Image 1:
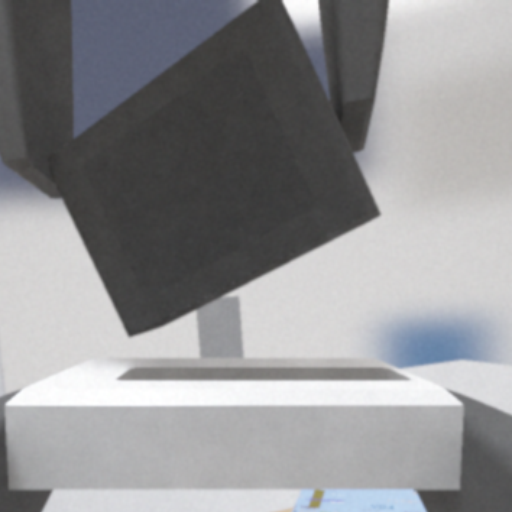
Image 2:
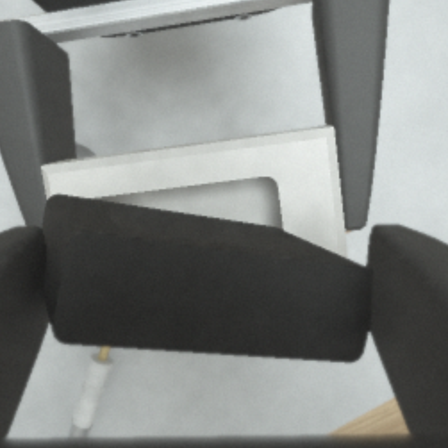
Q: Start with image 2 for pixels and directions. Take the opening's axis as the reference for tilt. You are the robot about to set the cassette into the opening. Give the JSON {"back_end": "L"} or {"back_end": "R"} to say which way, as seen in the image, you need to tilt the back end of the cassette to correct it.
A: {"back_end": "L"}
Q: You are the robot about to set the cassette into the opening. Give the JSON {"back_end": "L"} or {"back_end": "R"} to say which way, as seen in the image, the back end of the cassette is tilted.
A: {"back_end": "R"}
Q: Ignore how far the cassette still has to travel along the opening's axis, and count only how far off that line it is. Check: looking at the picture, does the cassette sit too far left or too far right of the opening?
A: Too far right
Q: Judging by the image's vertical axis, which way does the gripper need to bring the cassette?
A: Up
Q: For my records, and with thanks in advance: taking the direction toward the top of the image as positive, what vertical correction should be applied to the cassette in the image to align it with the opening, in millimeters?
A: +1.8 mm
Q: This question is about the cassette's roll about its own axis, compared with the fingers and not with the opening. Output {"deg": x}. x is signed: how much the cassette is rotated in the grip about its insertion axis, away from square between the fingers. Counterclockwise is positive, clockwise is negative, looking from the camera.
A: {"deg": -12}
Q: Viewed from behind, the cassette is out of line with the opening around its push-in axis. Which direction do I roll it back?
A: Counterclockwise
